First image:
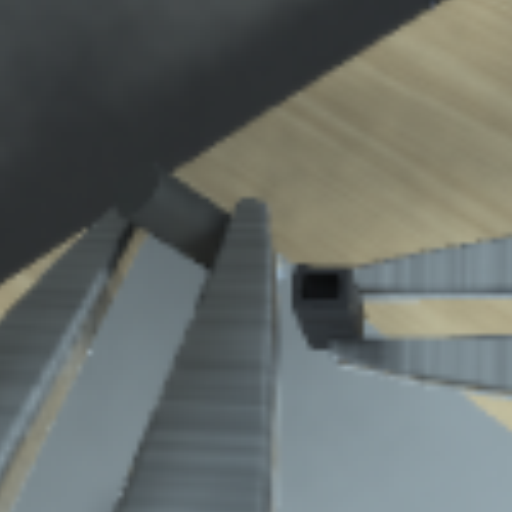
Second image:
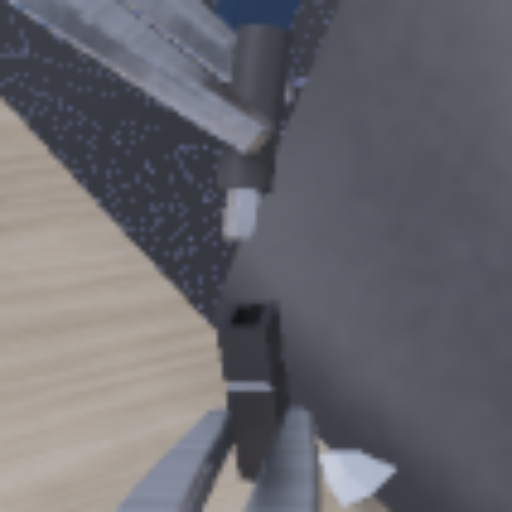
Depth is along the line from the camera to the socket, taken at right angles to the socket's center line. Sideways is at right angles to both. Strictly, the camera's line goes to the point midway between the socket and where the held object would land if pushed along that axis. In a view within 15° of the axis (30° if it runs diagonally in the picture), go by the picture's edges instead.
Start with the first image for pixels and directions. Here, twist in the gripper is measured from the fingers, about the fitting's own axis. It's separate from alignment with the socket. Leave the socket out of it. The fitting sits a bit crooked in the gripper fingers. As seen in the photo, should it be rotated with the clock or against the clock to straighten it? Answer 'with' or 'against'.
with
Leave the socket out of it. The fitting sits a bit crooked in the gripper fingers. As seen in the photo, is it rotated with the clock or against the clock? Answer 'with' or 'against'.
against
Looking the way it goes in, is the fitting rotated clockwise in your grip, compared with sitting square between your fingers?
No
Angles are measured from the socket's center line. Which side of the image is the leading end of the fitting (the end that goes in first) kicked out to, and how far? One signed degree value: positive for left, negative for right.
-23°
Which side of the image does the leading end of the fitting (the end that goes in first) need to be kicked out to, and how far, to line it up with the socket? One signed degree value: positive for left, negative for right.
23°
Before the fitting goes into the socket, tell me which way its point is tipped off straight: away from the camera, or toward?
Toward
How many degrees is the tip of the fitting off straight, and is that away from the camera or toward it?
19°, toward the camera
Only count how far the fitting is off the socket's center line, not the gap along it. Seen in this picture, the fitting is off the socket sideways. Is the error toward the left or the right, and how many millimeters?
Toward the left, 5.4 mm
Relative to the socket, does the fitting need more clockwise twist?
Yes.
